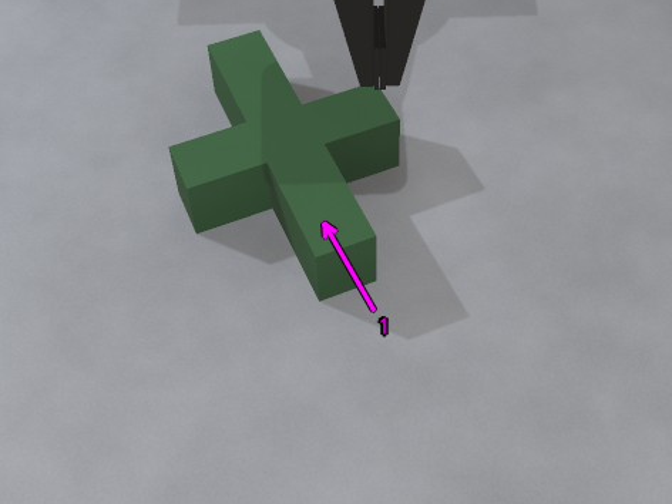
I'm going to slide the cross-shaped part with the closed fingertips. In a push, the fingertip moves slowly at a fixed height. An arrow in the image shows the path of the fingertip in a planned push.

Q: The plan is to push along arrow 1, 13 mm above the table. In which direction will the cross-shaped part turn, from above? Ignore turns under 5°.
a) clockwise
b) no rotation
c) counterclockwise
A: b
